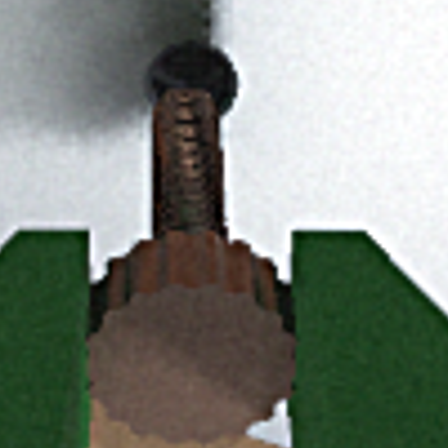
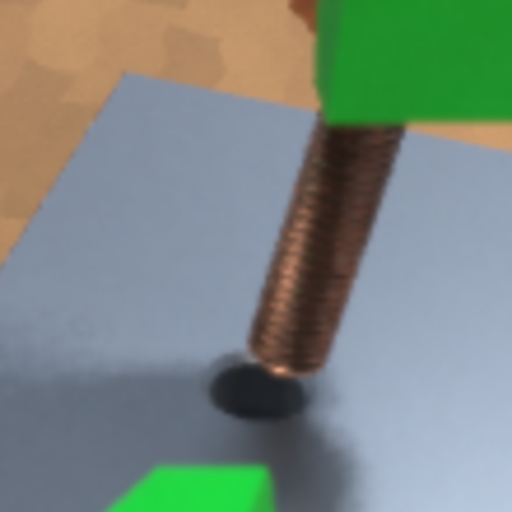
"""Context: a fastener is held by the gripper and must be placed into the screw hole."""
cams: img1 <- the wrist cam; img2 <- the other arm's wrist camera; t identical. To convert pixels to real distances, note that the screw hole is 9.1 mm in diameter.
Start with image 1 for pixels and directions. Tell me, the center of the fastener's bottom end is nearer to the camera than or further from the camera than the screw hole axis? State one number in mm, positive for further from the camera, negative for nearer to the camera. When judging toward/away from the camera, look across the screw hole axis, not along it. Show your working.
Image 1: tip at (186, 116), screw hole at (191, 85)
Image 2: tip at (286, 353), screw hole at (258, 385)
Let g be the gap along the axis, d the offset away from image 1's camera, and s the offset to the right in image 1
s ≈ -0.9 mm
In image 1 it looks 3.5 mm out along the axis: 0.33 g + 0.95 d + 0.01 s = 3.5
In image 2 it looks 3.2 mm out along the axis: 0.79 g + 0.16 d + 0.6 s = 3.2
Solving: g = 4.3 mm, d = 2.2 mm
Final answer: 2.2

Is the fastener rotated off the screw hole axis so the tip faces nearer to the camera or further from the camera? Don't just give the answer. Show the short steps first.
Tip at (186, 116)
30 mm back along its center line: (189, 275)
If it were straight, that would be at (191, 226)
The difference has a component of 50.9 px further from the camera
At about 9.44 px/mm, that's 50.9 / 9.44 = 5.4 mm
Its rear end leans asin(5.4 / 30) = 10° that way, so its tip points nearer to the camera
Final answer: Nearer

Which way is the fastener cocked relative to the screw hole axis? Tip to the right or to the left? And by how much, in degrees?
1 deg right

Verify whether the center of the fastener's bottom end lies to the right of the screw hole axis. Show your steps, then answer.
Tip at (186, 116), screw hole at (191, 85)
Gap along the axis ≈ 4.3 mm
Pushed straight in, it lands at (185, 103)
Its miss has a component of 7.5 px to the left
Scale that way ≈ 8.6 px/mm
Offset = 7.5 / 8.6 = 0.9 mm
Final answer: No
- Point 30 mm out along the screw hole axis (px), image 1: (198, 186)
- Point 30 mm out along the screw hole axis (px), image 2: (282, 112)
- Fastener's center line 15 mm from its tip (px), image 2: (329, 221)
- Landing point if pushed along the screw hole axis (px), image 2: (282, 389)
